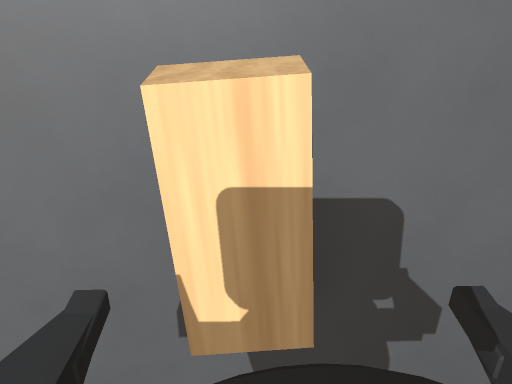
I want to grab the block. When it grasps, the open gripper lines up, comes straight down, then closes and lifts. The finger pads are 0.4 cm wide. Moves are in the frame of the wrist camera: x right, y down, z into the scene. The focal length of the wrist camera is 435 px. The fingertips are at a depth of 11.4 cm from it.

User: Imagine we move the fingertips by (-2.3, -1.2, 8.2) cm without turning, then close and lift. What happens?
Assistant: It's held firmly, and lifts cleanly.
